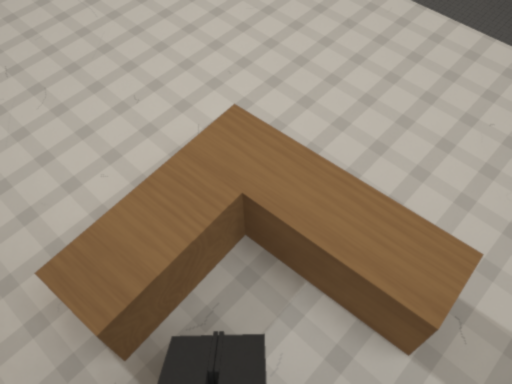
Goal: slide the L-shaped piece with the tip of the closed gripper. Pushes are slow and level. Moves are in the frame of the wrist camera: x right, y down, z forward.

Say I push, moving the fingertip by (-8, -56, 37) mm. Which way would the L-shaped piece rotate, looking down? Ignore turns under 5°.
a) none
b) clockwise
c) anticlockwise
b

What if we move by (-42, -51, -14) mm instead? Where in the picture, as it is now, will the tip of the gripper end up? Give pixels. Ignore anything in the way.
(18, 154)

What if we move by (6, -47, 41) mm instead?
(249, 180)

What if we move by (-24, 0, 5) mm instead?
(127, 360)

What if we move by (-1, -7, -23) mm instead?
(206, 382)
